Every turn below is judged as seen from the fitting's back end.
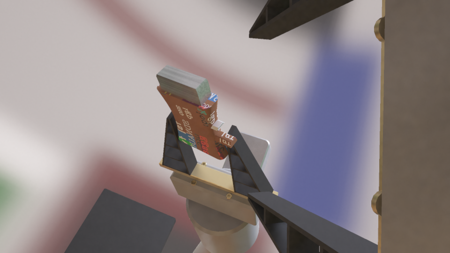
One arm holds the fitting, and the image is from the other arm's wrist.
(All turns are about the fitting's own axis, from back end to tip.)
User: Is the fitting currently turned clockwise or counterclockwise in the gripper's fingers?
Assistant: counterclockwise
